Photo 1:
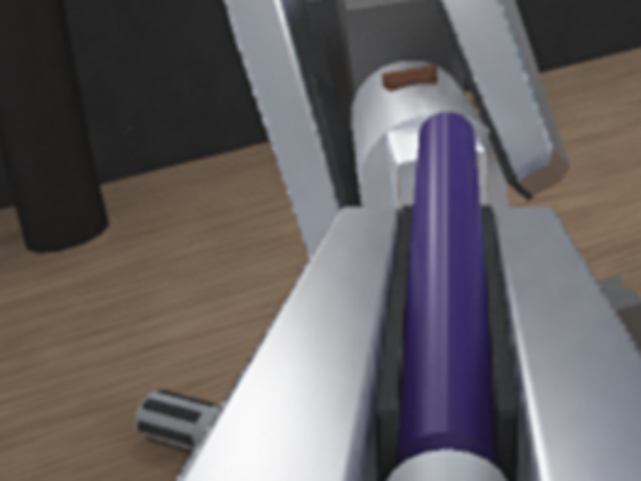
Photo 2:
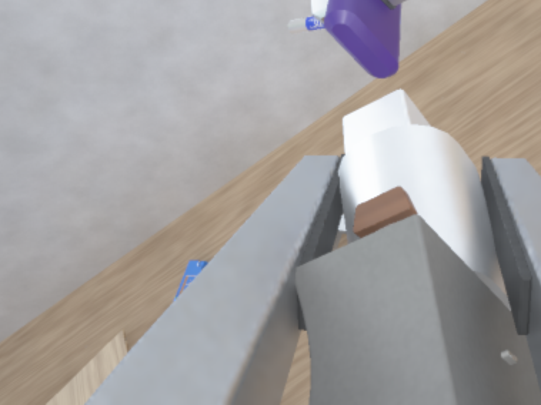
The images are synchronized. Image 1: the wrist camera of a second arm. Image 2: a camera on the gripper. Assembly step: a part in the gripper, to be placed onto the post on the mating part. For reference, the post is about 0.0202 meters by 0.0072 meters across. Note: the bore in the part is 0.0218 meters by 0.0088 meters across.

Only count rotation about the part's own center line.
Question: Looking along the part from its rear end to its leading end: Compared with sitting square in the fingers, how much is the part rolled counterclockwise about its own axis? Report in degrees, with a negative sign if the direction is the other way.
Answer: 28

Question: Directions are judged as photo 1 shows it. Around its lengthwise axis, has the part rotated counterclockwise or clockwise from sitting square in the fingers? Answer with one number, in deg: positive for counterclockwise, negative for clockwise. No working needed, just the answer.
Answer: -28

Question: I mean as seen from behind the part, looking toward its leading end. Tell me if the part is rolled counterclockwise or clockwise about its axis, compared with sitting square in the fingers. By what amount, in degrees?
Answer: 28° counterclockwise

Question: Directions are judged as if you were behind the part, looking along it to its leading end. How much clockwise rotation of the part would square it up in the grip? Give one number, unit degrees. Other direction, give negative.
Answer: 28

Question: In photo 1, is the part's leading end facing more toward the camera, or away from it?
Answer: toward
